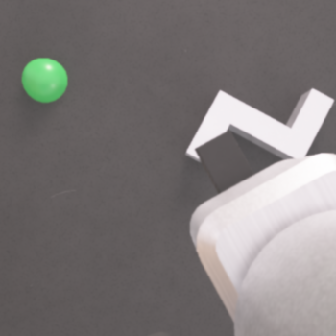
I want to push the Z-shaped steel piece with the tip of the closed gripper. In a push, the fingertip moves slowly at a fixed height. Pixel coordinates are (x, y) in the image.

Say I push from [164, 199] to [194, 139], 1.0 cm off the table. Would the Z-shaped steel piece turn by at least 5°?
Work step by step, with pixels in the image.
In the image, it goes mostly up.
The center of mass is at [257, 128].
The push's line passes left of the center of mass.
Pushing up, left of the center of mass, turns it clockwise.
Answer: Yes
